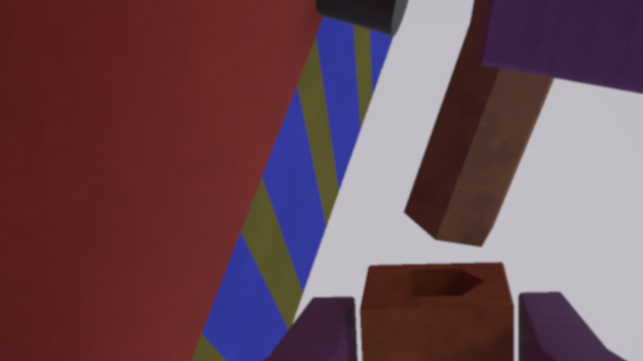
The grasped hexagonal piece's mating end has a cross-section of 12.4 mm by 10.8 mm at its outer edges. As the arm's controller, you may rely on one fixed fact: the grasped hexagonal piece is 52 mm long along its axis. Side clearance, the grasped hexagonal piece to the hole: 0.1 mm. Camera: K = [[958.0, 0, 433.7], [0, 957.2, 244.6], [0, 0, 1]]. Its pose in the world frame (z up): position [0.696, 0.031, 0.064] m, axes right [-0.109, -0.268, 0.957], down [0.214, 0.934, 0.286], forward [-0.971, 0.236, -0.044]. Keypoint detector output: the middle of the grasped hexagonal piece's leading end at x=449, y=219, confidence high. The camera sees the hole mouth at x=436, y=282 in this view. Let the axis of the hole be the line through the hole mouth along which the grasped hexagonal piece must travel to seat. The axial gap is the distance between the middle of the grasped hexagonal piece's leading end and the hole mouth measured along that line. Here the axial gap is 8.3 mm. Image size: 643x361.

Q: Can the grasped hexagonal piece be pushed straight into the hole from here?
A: Not yet. Tilt the grasped hexagonal piece's rear end 19 degrees left and 15 degrees away from the camera, pivoting on its leading end. Roll it 14 degrees clockwise, as seen from its rear end. Move the grasped hexagonal piece 1.8 mm left. Then push it straight in.
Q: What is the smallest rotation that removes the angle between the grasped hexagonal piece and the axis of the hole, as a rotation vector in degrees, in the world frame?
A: [21, 5, -12]
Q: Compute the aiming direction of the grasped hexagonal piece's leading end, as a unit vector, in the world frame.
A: [-0.28, 0.96, -0.08]
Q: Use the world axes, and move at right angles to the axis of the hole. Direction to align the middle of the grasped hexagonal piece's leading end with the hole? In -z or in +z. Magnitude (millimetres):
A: -z, 1.7 mm
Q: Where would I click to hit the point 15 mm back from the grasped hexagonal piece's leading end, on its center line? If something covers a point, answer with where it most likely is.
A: x=488, y=116
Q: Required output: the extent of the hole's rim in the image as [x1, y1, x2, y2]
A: [390, 268, 482, 296]
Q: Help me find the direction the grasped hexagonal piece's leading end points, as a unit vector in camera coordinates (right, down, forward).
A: [-0.31, 0.81, 0.50]
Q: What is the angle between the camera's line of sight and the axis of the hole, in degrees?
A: 71 degrees
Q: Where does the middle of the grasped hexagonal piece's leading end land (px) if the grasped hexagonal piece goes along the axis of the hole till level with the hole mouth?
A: x=450, y=281
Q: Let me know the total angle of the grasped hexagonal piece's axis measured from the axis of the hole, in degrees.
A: 24 degrees
